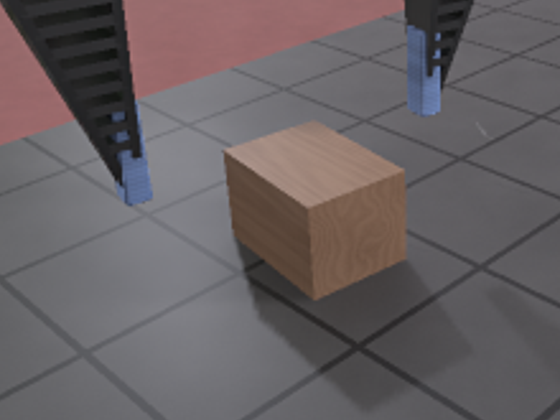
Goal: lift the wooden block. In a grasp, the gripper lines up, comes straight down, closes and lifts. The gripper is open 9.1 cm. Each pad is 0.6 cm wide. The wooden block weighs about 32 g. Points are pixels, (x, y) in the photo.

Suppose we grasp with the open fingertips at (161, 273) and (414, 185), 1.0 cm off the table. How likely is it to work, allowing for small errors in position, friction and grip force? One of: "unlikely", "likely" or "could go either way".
likely
